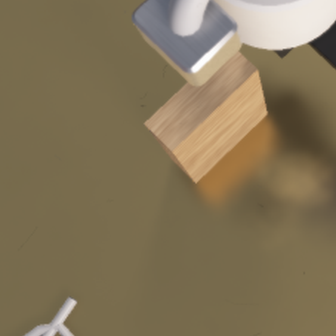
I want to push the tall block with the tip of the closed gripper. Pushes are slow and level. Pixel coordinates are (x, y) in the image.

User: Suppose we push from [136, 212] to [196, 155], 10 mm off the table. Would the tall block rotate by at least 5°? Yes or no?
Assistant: No
